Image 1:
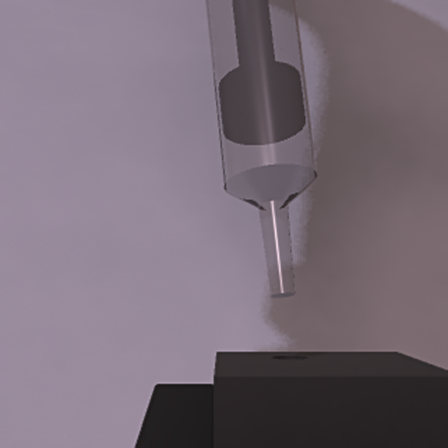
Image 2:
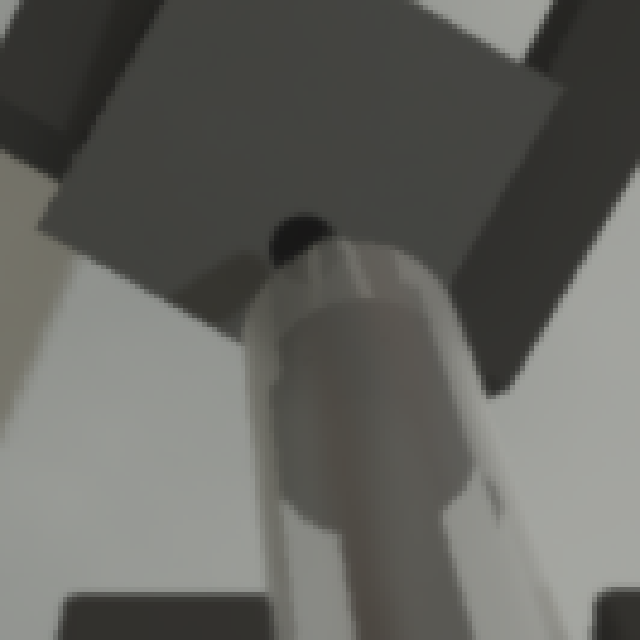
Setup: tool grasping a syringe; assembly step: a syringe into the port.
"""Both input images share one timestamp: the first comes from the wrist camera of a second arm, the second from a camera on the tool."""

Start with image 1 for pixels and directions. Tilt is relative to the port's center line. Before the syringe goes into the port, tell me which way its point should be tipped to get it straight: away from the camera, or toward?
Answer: Away
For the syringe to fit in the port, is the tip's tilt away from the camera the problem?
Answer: No
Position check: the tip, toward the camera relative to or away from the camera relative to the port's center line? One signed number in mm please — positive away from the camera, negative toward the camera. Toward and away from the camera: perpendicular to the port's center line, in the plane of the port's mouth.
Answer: -1
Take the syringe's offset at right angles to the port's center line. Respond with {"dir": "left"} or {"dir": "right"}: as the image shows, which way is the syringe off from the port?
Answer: {"dir": "left"}
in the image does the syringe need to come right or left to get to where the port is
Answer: right
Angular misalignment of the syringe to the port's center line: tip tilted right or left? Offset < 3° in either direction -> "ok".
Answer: Right
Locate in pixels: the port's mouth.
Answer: x=289, y=357
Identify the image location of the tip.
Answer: x=283, y=295
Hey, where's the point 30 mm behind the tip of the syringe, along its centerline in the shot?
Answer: x=258, y=71
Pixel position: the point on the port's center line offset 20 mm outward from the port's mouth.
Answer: x=290, y=196
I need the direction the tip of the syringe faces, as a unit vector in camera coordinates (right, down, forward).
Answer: [0.10, 0.99, -0.14]
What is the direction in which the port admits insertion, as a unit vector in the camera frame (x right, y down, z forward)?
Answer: [0.00, 1.00, 0.07]
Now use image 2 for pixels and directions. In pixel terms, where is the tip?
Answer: x=332, y=260
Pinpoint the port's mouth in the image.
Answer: x=304, y=248
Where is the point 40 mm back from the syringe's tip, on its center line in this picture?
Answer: x=394, y=545
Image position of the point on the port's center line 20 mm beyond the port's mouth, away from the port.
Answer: x=333, y=279
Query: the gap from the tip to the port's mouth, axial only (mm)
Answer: 8 mm
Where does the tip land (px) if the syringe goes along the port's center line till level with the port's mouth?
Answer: x=321, y=249
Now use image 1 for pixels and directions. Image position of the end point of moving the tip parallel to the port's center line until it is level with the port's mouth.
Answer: x=282, y=358
